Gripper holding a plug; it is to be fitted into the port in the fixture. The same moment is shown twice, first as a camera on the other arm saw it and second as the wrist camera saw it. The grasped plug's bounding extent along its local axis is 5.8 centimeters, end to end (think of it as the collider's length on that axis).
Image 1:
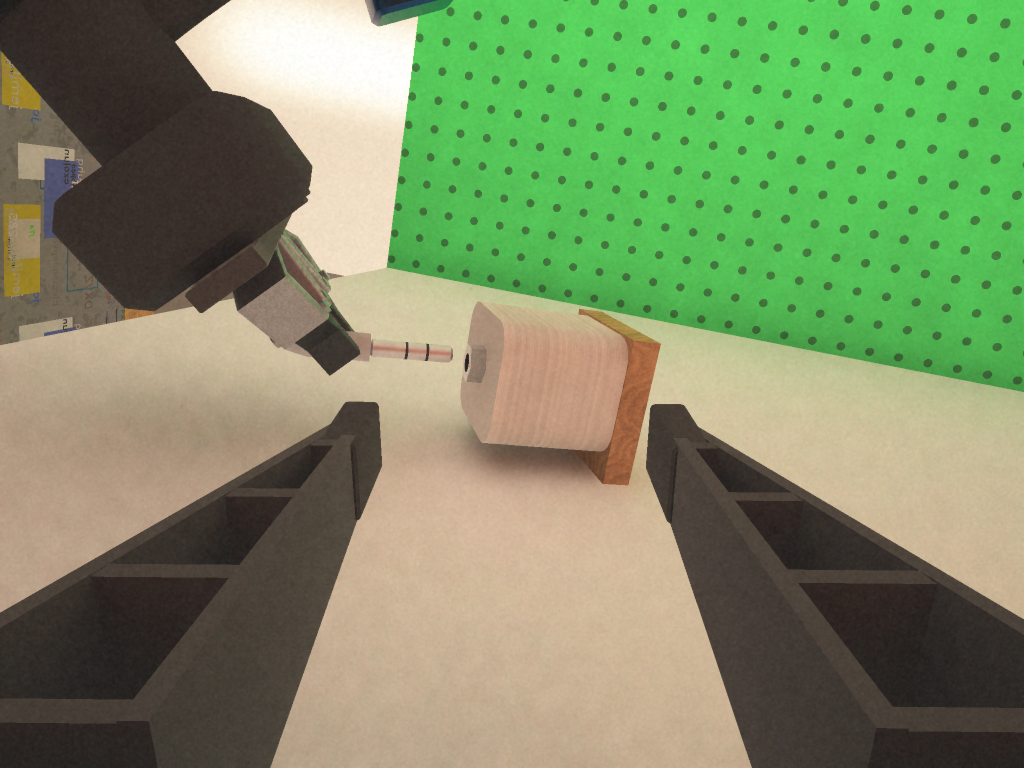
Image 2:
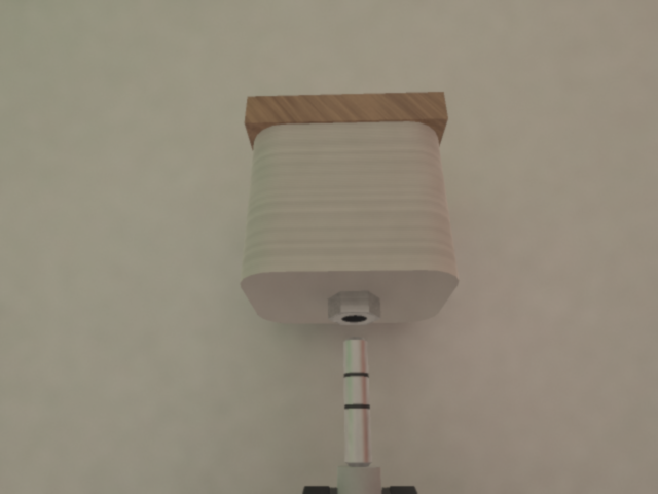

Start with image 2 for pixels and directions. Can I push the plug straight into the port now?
Not yet. Move the plug 2.4 mm further from the camera. Then slide it straight in.
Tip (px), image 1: (451, 354)
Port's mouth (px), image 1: (466, 362)
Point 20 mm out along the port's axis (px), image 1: (413, 356)
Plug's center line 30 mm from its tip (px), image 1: (369, 347)
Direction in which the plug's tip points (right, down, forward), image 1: [0.96, 0.07, 0.27]
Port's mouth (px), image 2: (354, 318)
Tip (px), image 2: (355, 338)
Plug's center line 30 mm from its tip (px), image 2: (358, 466)
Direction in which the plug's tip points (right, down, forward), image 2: [0.00, -0.91, 0.41]
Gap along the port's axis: 6.1 mm
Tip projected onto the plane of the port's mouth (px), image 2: (354, 316)
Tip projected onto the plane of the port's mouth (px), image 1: (467, 356)
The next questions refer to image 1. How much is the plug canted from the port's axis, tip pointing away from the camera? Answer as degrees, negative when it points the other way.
0
